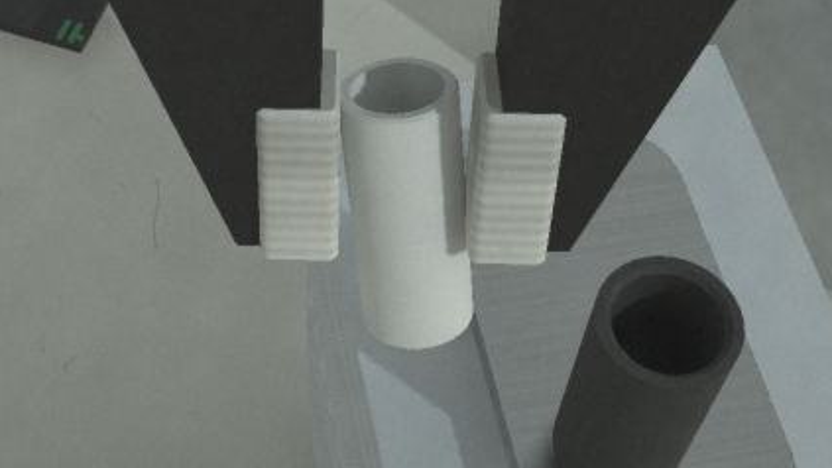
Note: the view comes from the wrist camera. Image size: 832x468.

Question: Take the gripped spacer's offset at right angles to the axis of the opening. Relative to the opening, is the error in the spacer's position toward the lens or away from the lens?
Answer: Toward the lens
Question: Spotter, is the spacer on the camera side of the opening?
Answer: Yes
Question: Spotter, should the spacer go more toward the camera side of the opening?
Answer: No
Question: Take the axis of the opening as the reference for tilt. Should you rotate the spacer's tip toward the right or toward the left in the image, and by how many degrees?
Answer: Toward the left, 12.6°
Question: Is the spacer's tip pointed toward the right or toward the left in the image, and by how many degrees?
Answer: Toward the right, 12.6°
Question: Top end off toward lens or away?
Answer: away
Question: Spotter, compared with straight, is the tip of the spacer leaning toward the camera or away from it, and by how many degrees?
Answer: Toward the camera, 17.9°
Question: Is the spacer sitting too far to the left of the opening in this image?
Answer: Yes
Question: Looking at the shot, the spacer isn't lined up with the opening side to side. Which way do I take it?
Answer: Right
